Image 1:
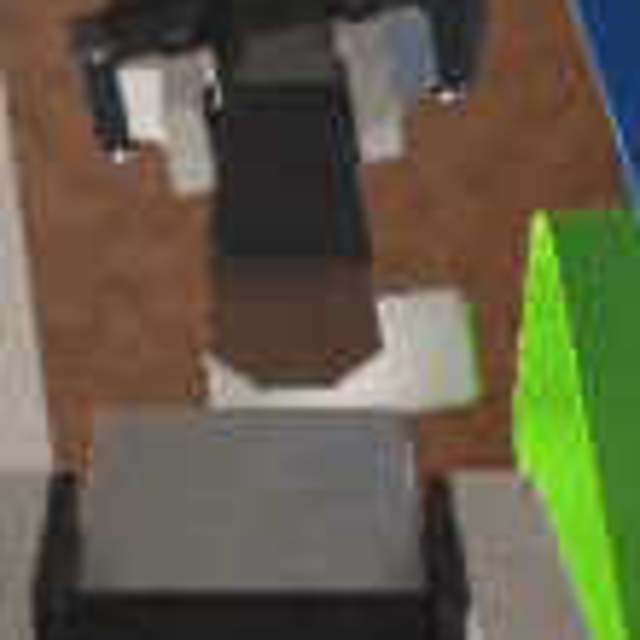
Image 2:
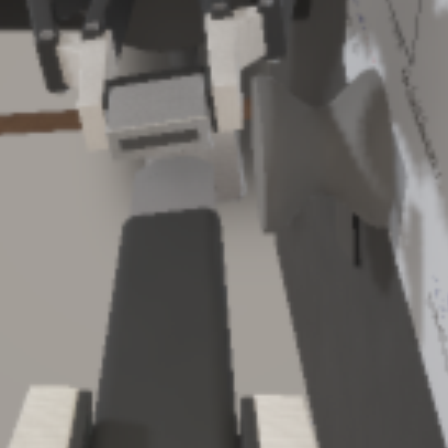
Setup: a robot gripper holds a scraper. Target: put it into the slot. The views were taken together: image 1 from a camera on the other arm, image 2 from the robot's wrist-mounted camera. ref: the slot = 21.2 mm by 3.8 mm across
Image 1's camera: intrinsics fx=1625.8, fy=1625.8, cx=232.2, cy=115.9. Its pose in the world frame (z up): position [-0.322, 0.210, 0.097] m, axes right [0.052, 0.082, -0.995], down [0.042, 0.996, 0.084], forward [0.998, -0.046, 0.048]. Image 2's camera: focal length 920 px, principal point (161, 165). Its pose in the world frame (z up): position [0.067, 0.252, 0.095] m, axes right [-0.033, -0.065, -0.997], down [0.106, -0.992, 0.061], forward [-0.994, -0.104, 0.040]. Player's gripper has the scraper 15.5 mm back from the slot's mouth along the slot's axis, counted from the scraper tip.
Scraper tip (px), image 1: (296, 387)
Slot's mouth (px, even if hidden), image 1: (250, 451)
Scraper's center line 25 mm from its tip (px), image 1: (291, 300)
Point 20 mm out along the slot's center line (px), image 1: (250, 334)
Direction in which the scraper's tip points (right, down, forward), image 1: [-0.01, 0.24, -0.97]
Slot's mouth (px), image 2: (159, 140)
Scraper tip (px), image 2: (174, 158)
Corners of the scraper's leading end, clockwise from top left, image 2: (158, 158), (191, 154), (191, 157), (158, 161)
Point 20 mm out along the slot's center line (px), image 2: (158, 182)
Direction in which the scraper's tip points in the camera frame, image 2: [0.03, -0.38, 0.93]
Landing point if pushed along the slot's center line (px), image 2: (174, 126)
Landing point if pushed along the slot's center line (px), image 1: (300, 482)
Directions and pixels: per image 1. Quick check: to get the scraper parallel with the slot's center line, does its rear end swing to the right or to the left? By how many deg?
Right, 0.1°
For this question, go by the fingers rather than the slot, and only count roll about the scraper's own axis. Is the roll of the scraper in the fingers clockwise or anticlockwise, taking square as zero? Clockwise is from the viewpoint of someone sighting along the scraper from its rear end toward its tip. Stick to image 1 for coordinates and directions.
Anticlockwise
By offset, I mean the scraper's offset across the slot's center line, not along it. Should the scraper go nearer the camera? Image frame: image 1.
Yes
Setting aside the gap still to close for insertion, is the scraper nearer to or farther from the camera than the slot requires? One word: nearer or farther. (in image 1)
farther
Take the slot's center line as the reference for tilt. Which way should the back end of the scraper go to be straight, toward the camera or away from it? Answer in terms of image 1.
Toward the camera, by 10.1°.
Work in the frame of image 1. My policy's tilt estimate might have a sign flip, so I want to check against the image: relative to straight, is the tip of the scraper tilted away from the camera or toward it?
The tip is tilted toward the camera.
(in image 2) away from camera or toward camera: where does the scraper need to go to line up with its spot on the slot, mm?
away from camera, 4.0 mm
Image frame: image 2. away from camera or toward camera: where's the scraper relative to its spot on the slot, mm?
toward camera, 4.0 mm
